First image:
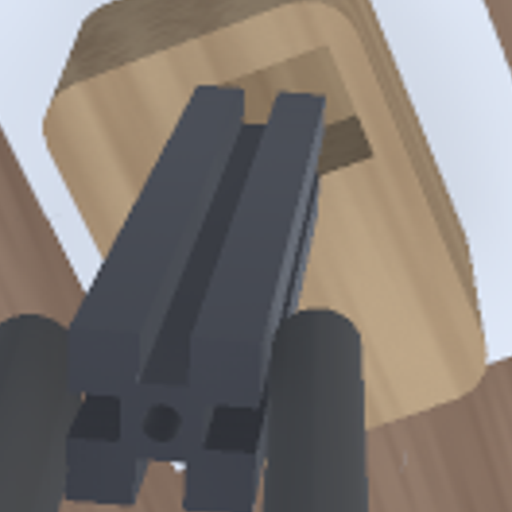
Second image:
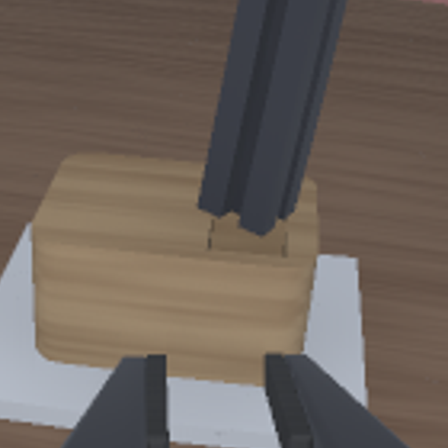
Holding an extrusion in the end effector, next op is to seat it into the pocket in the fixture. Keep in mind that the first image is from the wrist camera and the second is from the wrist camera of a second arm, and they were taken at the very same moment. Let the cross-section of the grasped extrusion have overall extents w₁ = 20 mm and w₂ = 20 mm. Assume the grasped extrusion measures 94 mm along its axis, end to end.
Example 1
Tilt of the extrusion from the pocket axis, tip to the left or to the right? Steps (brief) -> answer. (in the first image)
Tip at x=258, y=151
50 mm back along its center line: x=216, y=268
If it were straight, that would be at x=244, y=303
The difference has a component of 29.7 px to the left
At about 7.75 px/mm, that's 29.7 / 7.75 = 3.8 mm
Its rear end leans asin(3.8 / 50) = 4° that way, so its tip points to the right
Answer: Right
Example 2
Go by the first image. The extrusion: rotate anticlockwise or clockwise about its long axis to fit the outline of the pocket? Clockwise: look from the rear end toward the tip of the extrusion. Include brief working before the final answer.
Across its tip, its midline runs from x=194, y=145 to x=321, y=156
Matched to the pocket, that would run from x=199, y=172 to x=317, y=130
So it's rolled about 25° clockwise
Answer: Anticlockwise
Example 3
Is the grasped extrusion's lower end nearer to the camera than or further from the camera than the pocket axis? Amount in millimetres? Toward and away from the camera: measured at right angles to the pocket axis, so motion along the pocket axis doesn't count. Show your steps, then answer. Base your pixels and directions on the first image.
The first image: tip at x=258, y=151, pocket at x=291, y=123
The second image: tip at x=246, y=209, pocket at x=248, y=232
Let g be the gap along the axis, d the offset away from the first image's camera, and s the offset to the right in the first image
s ≈ -4.9 mm
In the first image it looks 4.6 mm out along the axis: 0.38 g + 0.92 d + 0.02 s = 4.6
In the second image it looks 6.2 mm out along the axis: 0.86 g + 0.23 d - 0.46 s = 6.2
Solving: g = 3.6 mm, d = 3.6 mm
Answer: Further, 3.6 mm
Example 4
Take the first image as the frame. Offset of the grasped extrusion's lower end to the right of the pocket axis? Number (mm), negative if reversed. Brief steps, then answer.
Tip at x=258, y=151, pocket at x=291, y=123
Gap along the axis ≈ 3.6 mm
Pushed straight in, it lands at x=258, y=142
Its miss has a component of 31.1 px to the left
Scale that way ≈ 6.32 px/mm
Offset = 31.1 / 6.32 = 4.9 mm
Answer: -4.9
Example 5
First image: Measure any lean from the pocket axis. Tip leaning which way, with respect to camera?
Away from the camera.
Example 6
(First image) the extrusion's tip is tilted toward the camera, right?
no
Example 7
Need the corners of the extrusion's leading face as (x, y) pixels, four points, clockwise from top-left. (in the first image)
x=197, y=84, x=325, y=95, x=317, y=216, x=192, y=205
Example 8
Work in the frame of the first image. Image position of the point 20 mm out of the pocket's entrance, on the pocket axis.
x=288, y=174
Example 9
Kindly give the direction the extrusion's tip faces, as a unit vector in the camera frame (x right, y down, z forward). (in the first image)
[0.04, -0.29, 0.96]
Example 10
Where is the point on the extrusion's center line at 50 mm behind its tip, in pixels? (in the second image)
x=286, y=33
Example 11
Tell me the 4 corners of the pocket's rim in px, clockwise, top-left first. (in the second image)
x=213, y=209, x=287, y=217, x=285, y=257, x=206, y=249
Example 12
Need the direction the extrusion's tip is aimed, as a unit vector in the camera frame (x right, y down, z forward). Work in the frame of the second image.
[-0.16, 0.87, 0.47]
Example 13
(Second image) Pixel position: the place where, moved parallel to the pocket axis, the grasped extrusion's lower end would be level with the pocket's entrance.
x=245, y=220
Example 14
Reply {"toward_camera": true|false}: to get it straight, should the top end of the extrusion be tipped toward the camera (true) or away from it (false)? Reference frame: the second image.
{"toward_camera": true}
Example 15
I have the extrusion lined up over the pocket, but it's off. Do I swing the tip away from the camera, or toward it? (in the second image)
Away from the camera.
